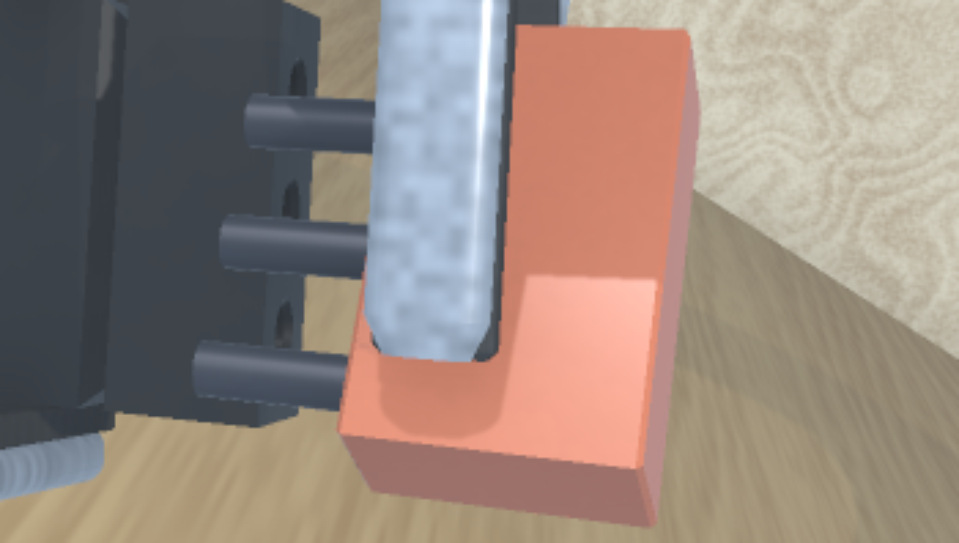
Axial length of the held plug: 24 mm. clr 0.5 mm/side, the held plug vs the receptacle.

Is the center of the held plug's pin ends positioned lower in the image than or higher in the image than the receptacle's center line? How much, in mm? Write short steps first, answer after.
Leading end at (227, 241), receptacle at (290, 214)
Gap along the axis ≈ 0.4 mm
Pushed straight in, it lands at (220, 241)
Its miss has a component of 30.7 px down in the image
Scale that way ≈ 16.07 px/mm
Offset = 30.7 / 16.07 = 1.9 mm
Answer: Lower, 1.9 mm
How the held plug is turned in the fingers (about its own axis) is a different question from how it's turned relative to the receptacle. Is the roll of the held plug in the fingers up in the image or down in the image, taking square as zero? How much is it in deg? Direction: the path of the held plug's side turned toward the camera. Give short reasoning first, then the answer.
Across its leading end, its midline runs from (196, 391) to (256, 100)
Square in the fingers, that would run from (217, 403) to (237, 80)
So it's rolled about 25° up in the image
Answer: Up, 25 degrees
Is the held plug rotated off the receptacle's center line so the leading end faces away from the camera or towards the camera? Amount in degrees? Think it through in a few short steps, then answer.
If it were straight, the held plug would be seen about 75° from end-on
It's seen about 73° from end-on
Its rear end leans 75 - 73 = 2° towards the camera, so its leading end points away from the camera
Answer: Away, 2 degrees
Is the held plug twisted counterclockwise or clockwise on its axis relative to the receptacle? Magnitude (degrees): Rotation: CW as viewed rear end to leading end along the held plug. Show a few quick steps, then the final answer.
Across its leading end, its midline runs from (196, 391) to (256, 100)
Matched to the receptacle, that would run from (217, 403) to (237, 80)
So it's rolled about 25° clockwise
Answer: Clockwise, 25 degrees
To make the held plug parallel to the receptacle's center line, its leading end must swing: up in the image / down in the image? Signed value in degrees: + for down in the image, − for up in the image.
0
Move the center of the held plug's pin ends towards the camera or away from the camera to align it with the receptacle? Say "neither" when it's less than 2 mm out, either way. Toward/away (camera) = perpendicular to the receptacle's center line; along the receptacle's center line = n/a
Away
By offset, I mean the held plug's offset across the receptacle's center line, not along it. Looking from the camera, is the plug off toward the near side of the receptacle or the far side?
Near side
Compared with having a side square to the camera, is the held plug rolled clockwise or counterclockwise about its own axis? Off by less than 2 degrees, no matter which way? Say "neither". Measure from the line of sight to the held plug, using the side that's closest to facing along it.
Clockwise
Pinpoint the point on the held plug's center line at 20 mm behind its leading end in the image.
(587, 269)
